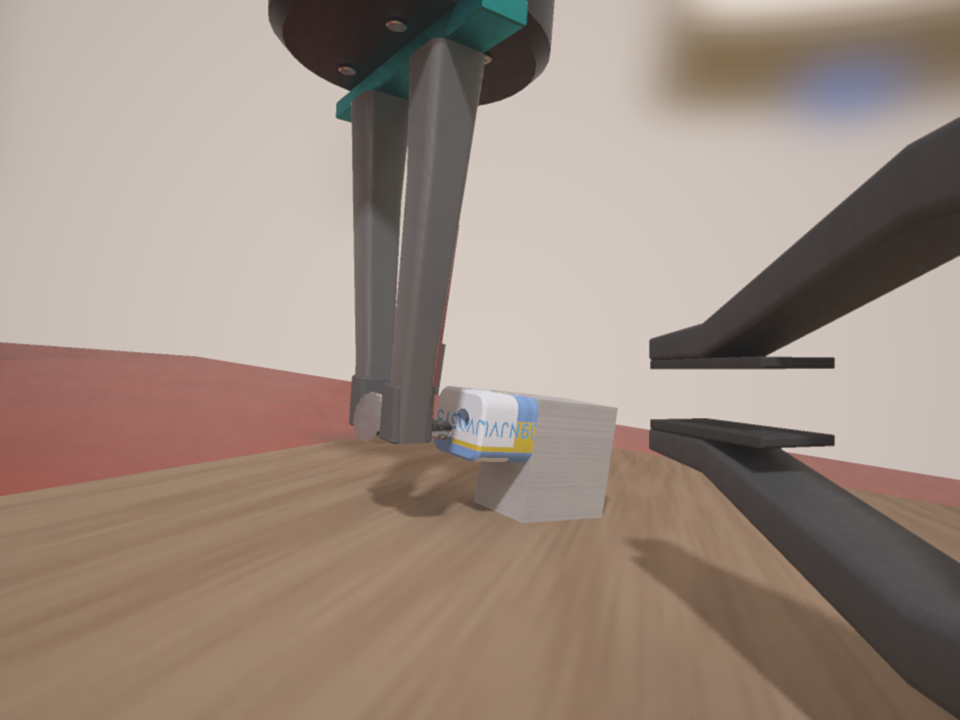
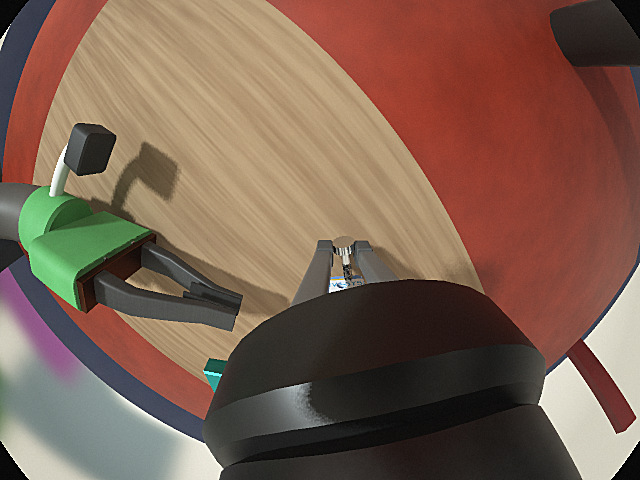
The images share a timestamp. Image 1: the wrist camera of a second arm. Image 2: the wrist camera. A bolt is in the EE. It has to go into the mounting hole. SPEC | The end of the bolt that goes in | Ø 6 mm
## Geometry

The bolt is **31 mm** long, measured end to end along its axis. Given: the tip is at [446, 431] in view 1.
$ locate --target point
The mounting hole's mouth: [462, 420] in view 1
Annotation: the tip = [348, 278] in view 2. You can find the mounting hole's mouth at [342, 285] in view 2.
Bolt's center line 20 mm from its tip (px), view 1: [396, 422]
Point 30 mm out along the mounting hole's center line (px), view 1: [377, 414]
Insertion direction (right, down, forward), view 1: [0.77, 0.11, 0.63]
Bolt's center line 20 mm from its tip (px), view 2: [345, 255]
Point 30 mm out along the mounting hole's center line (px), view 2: [340, 245]
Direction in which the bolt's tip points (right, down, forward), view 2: [0.18, 0.84, 0.51]
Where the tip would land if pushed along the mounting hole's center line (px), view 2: [348, 280]
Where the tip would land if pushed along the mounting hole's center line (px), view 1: [451, 431]

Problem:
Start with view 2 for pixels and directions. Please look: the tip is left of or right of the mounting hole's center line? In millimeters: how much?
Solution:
4.6 mm right

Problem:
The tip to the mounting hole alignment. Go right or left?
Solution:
Left

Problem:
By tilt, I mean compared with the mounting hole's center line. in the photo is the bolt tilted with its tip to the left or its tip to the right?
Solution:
right

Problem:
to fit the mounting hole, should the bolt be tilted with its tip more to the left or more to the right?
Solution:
left

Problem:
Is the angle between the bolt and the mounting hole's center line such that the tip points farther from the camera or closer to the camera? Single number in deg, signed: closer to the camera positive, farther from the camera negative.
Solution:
-7

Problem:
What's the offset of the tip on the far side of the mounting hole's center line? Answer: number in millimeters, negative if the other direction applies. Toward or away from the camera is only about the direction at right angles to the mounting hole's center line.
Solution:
+4.8

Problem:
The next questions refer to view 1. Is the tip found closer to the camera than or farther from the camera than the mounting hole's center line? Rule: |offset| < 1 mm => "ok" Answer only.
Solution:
Farther

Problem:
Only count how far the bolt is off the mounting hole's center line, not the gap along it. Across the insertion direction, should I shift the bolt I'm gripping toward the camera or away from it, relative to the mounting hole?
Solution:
I should shift it toward the camera.
